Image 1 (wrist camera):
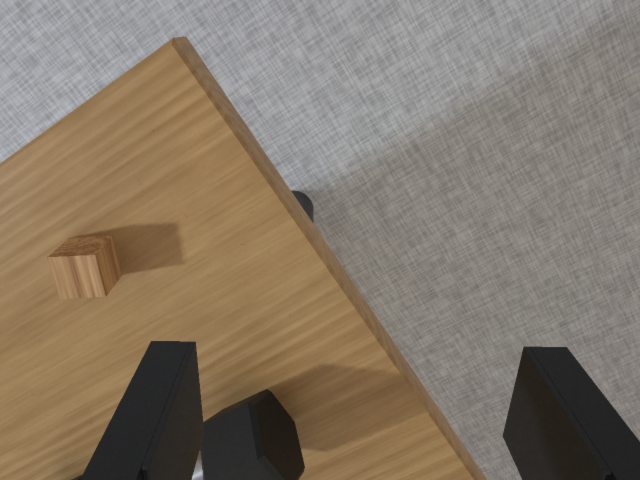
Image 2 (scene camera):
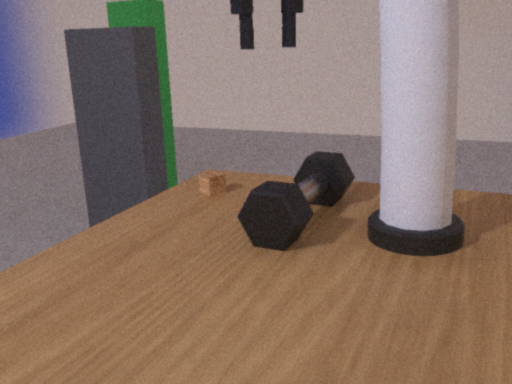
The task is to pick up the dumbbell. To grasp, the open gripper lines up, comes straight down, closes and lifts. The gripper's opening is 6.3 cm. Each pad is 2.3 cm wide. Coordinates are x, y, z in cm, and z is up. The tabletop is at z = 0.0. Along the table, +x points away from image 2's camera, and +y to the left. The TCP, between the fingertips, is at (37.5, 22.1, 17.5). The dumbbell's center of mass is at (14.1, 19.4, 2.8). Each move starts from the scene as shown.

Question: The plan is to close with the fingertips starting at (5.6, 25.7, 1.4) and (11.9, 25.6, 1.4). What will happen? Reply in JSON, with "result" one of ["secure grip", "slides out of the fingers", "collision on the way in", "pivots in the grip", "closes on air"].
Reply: {"result": "slides out of the fingers"}

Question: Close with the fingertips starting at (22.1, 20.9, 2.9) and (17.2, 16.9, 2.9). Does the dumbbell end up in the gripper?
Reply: No

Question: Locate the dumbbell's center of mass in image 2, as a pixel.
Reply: (302, 194)
